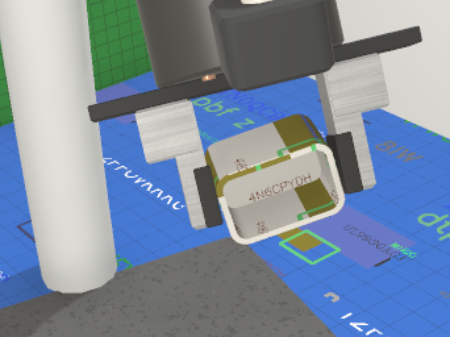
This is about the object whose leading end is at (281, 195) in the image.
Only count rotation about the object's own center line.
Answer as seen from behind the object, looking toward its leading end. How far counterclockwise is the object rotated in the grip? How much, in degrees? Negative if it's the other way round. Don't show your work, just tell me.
-6

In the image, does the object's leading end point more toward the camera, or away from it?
Toward
